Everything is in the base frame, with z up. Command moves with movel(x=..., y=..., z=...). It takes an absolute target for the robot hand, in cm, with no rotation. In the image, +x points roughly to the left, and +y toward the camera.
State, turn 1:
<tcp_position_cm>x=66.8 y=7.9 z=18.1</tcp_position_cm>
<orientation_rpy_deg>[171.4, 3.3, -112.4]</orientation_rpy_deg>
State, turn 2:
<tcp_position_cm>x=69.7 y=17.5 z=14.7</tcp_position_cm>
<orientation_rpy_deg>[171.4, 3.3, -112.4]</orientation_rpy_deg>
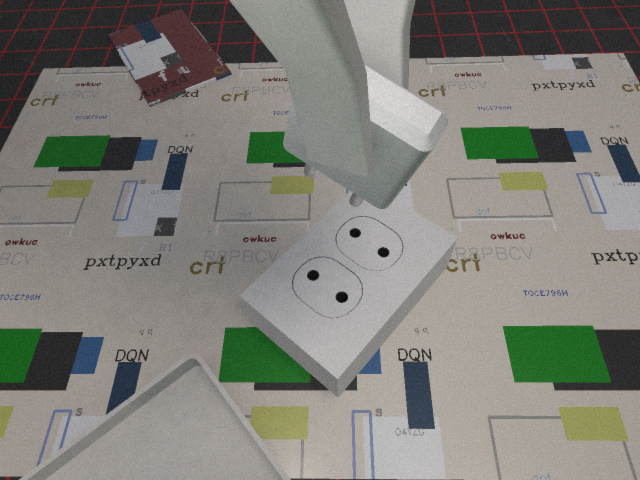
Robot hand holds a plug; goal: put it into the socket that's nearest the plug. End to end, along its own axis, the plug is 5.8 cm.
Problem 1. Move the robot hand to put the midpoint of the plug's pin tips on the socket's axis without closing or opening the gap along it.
movel(x=70.1, y=17.2, z=14.7)
